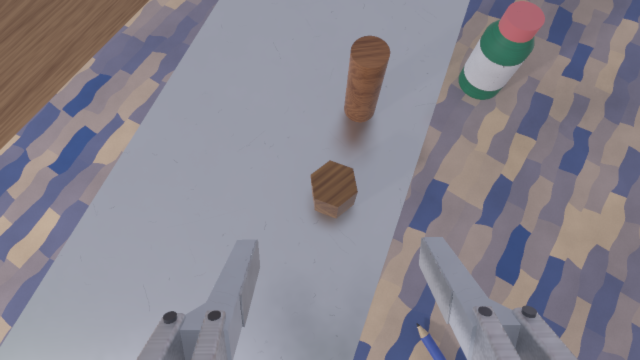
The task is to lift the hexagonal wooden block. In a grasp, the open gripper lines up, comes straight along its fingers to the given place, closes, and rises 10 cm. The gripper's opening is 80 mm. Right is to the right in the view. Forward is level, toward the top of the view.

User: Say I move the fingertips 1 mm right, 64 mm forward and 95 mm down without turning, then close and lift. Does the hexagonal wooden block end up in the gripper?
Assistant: Yes.

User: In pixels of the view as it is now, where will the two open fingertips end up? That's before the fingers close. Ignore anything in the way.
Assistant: (283, 190) and (382, 188)

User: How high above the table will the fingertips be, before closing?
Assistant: 17 mm
